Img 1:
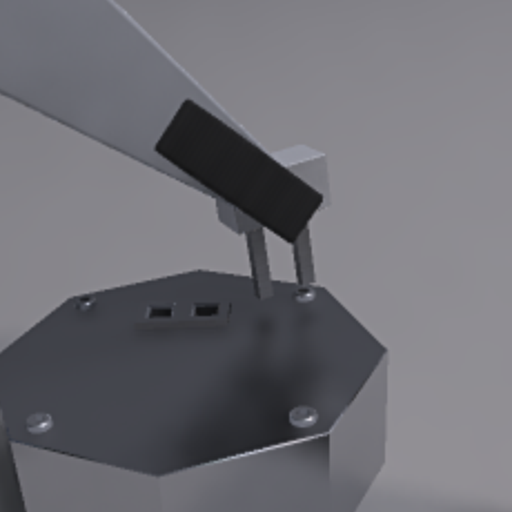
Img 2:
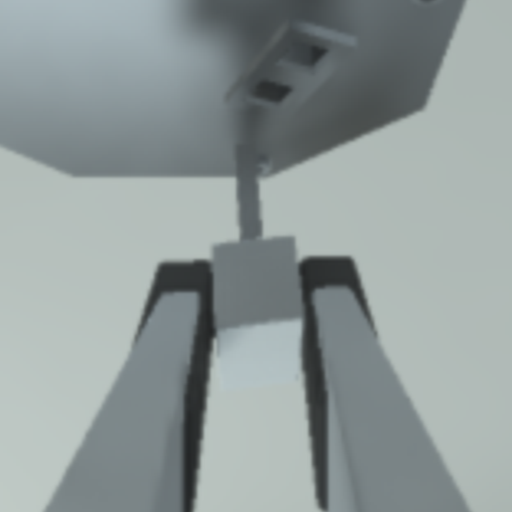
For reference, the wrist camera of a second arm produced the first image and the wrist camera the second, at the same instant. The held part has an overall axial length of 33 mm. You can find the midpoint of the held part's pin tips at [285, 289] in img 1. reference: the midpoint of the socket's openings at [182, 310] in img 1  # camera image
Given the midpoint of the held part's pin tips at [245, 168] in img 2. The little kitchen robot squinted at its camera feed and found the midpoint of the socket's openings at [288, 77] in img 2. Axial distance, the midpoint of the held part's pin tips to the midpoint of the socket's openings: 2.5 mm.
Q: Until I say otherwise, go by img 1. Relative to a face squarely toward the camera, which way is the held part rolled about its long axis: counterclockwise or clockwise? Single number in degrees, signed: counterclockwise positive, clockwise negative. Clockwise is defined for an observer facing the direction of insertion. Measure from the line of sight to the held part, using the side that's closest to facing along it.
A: 21
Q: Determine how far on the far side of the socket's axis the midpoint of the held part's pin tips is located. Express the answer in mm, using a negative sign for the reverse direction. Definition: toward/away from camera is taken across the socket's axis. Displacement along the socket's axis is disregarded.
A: 2.3
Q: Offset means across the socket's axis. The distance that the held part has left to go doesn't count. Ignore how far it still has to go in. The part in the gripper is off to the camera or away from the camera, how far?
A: Away from the camera, 2.3 mm.
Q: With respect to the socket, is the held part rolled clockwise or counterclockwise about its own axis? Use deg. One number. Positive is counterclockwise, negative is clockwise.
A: 26
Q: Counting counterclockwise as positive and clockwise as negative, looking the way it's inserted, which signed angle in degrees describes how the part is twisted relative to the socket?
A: 26°
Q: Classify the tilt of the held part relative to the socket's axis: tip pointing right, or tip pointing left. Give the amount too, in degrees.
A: right, 6°
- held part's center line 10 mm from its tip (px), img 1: [280, 252]
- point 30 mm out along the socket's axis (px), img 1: [171, 199]
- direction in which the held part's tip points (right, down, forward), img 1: [0.19, 0.83, 0.53]
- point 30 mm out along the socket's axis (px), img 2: [293, 260]
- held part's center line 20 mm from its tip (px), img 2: [253, 274]
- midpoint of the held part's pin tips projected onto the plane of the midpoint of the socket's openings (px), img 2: [245, 155]
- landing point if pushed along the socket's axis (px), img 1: [285, 297]
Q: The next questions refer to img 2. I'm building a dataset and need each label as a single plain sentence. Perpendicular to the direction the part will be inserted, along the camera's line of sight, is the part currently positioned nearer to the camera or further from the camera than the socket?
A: It is positioned further from the camera.
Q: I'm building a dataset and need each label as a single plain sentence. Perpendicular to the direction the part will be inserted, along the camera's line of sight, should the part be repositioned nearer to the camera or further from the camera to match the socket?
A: It should be repositioned nearer to the camera.
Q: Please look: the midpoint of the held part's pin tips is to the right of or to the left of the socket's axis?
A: left
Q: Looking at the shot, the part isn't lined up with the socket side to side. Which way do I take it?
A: Right
